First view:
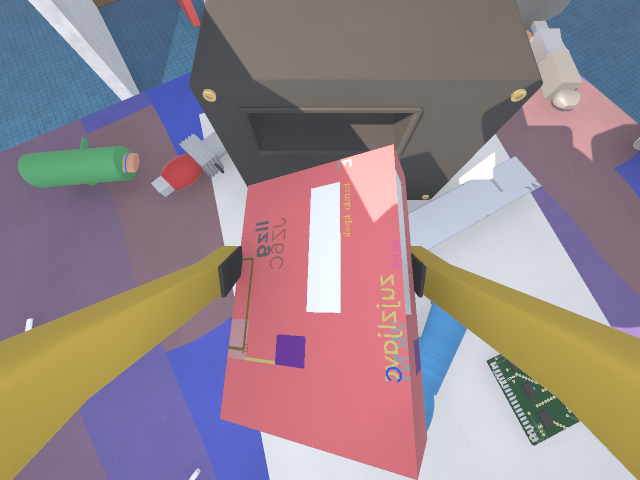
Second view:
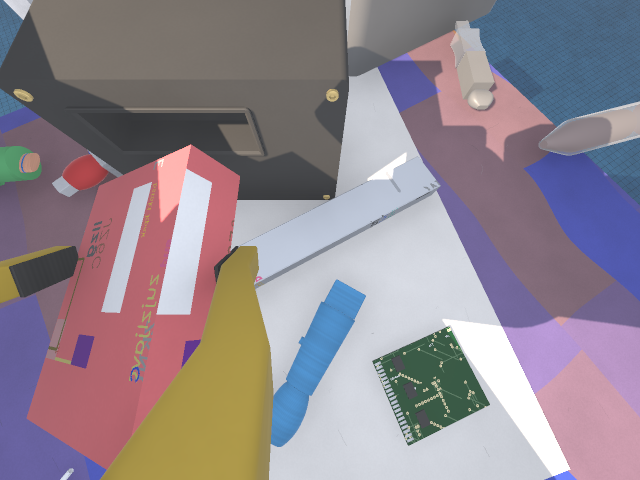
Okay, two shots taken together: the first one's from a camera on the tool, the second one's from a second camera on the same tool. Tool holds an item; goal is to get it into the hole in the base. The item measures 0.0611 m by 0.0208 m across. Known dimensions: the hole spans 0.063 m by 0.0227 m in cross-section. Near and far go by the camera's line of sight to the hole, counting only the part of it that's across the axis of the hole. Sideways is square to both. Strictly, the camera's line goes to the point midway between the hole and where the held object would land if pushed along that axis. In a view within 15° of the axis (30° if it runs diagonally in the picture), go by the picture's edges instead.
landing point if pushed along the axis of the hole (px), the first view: (322,140)
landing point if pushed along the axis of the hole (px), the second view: (174,140)
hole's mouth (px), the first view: (329,136)

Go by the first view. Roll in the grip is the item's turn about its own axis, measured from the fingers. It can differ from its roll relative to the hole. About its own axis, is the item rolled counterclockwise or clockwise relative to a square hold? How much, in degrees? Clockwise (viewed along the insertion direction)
counterclockwise, 28°

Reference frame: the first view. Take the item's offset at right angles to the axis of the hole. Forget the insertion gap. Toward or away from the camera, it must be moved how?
Toward the camera

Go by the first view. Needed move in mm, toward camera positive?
3 mm
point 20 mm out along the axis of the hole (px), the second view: (168,178)
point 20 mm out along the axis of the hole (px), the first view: (329,178)
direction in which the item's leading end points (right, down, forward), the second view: [0.02, -0.96, 0.28]
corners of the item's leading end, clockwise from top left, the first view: (247,185), (393,144), (404,175), (277,204)

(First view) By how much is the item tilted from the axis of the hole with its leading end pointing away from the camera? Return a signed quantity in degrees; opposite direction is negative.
0
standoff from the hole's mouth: 19 mm
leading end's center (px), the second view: (166,181)
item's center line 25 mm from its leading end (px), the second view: (152,239)

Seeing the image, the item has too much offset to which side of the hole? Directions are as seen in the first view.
The left

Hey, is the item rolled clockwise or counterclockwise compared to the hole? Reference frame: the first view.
counterclockwise

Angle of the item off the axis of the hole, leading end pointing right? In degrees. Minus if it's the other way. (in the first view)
+1
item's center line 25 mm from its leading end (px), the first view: (321,239)
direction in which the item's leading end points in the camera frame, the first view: [0.02, -0.96, 0.28]
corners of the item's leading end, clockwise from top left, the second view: (99,185), (191,144), (240,175), (150,204)
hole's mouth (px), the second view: (176,136)
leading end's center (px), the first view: (322,181)
